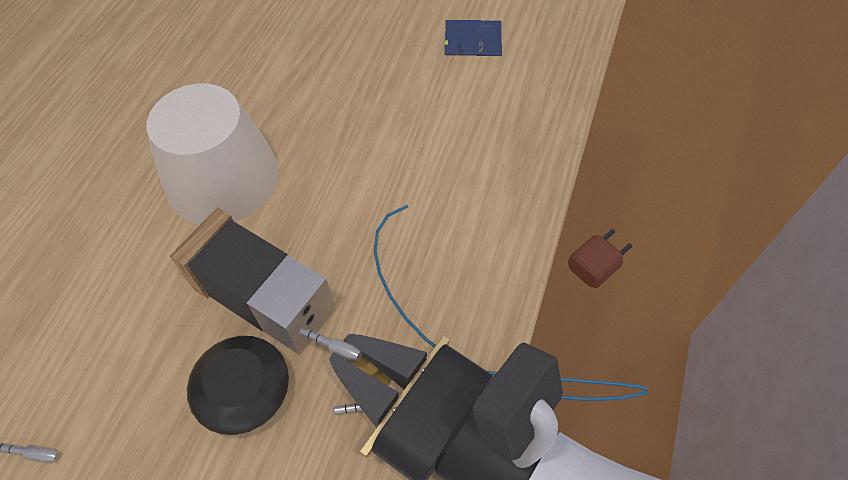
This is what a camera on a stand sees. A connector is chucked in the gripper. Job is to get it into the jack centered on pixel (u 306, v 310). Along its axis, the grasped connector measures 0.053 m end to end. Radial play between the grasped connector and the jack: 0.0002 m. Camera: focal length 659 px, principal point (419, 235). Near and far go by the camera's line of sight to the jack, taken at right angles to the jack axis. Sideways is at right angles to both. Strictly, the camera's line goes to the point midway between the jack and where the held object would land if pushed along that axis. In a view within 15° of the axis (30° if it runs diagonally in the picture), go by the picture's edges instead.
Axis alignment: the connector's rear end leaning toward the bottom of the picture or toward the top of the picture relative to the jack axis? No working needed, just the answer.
Up
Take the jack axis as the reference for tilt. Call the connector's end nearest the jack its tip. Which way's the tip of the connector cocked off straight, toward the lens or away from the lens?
Away
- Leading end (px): (300, 330)
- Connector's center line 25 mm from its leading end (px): (327, 342)
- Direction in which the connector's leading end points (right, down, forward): [-0.87, -0.30, 0.40]
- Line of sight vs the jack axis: 68 degrees
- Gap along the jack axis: 3.2 mm
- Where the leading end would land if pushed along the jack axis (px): (297, 328)
